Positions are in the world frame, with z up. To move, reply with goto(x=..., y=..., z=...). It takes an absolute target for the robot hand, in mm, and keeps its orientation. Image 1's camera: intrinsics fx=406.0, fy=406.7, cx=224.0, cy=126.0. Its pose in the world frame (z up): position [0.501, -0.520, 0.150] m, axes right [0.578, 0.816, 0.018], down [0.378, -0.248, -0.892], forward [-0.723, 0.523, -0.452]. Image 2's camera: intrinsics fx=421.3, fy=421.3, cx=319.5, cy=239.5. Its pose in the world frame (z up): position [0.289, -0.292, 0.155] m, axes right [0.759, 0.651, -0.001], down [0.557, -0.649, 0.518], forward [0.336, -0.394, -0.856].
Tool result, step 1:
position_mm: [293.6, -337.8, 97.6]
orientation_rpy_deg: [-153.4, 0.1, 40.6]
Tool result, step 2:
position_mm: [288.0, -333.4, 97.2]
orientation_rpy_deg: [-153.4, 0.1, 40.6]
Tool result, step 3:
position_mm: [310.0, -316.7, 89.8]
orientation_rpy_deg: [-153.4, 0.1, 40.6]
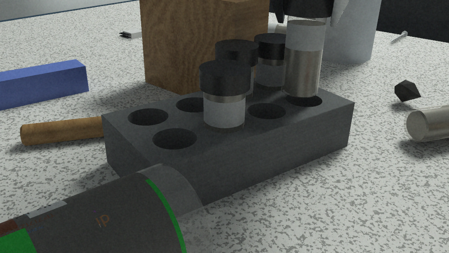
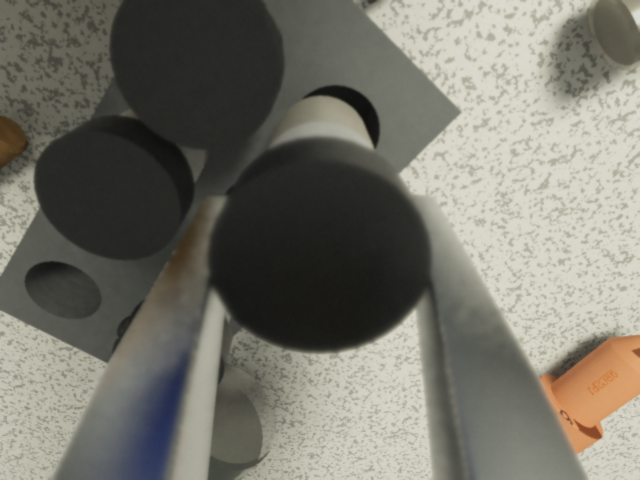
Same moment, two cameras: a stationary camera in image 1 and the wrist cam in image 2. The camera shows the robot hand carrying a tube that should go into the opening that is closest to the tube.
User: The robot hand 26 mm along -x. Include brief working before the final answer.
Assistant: Now at [310.0, -316.7, 89.8]
Move by [-26.0, 0.0, 0.0]
x: 310.0 - 26.0 = 284.0
y: -316.7 + 0.0 = -316.7
z: 89.8 + 0.0 = 89.8
So: goto(x=284.0, y=-316.7, z=89.8)
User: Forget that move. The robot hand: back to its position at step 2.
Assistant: goto(x=288.0, y=-333.4, z=97.2)
